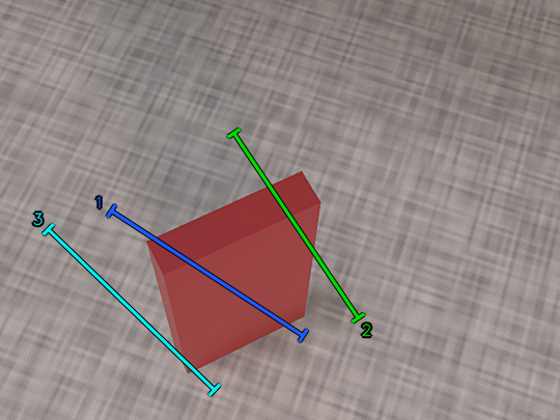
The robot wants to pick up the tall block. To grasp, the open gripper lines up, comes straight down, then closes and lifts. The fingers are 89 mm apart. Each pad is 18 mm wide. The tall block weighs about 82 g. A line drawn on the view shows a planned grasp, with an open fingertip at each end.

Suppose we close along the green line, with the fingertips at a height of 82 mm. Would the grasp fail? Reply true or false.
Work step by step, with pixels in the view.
Open fingertips: (233, 133) and (358, 317)
Way in: clear.
The fingers overlap it by 33 mm from their tips.
Width at the pads: 15 mm
Once gripped, the pads press on it head-on.
Weight: about 82 g
Center of mass: (237, 284), 25 mm horizontally from the middle of where it's gripped
The pads can hold that.
Answer: false
